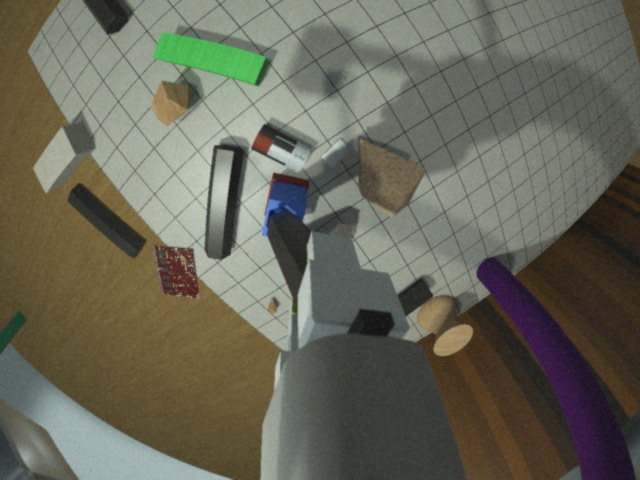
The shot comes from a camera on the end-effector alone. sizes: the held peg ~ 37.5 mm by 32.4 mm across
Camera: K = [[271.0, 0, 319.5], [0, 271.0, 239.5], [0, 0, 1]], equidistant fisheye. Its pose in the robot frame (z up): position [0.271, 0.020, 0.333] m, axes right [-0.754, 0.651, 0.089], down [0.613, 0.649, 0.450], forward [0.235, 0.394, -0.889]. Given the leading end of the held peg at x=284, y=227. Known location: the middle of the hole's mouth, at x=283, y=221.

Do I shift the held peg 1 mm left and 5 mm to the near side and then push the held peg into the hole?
Not yet. That move goes the wrong way. Tilt the held peg's tail end 12 deg left and 15 deg to the far side, pivoting on its tip. Shift the held peg 1 mm left and 5 mm to the far side. Then guide it straight in.

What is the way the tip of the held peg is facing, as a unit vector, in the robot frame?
[0.24, -0.05, -0.97]

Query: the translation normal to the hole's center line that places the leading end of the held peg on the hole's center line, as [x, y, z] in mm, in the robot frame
[4.3, 2.1, -0.5]

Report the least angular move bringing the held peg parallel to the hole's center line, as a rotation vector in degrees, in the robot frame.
[0, 19, -1]

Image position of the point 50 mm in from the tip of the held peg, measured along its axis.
x=295, y=244

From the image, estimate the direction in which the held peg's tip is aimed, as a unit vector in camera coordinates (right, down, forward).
[-0.30, -0.32, 0.90]

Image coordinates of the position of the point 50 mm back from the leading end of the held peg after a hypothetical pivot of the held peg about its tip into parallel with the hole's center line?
x=281, y=257

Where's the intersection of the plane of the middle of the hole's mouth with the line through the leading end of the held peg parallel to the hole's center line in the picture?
x=284, y=218
